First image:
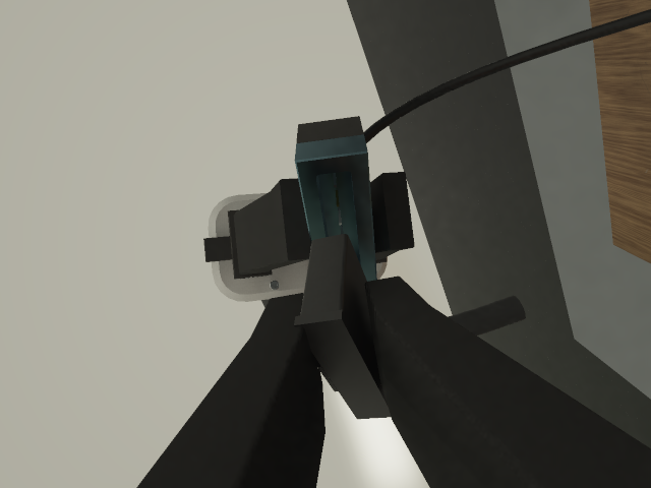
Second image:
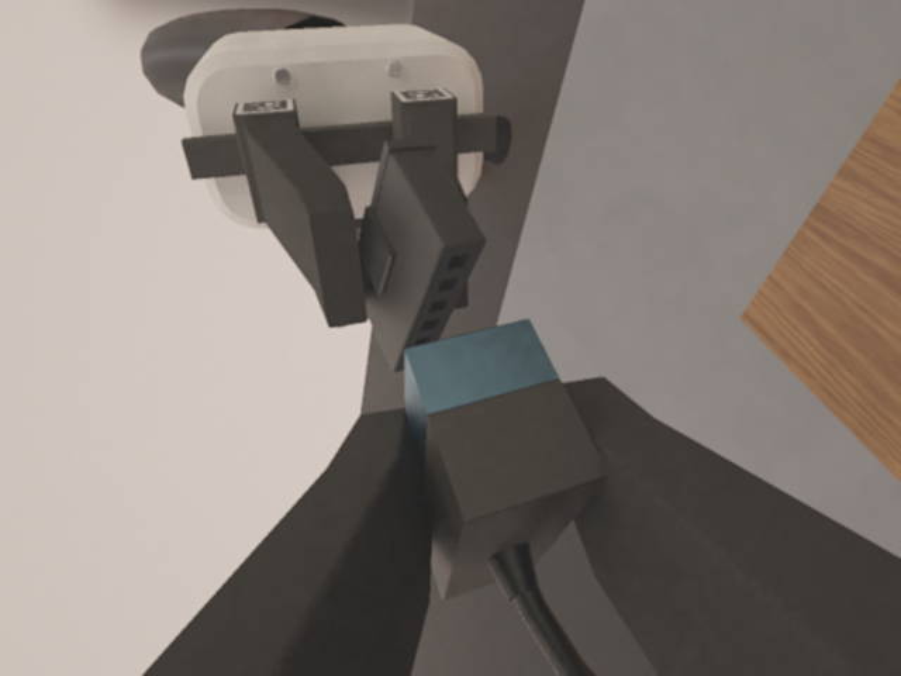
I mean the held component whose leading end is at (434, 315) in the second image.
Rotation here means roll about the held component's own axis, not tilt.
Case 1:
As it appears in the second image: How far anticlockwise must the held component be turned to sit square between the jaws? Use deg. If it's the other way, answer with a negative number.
+12
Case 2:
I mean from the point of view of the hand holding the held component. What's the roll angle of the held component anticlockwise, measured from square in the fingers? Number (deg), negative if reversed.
+12
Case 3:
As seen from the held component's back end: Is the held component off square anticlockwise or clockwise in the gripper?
anticlockwise
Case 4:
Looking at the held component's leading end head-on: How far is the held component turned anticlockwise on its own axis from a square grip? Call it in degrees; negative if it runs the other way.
-12
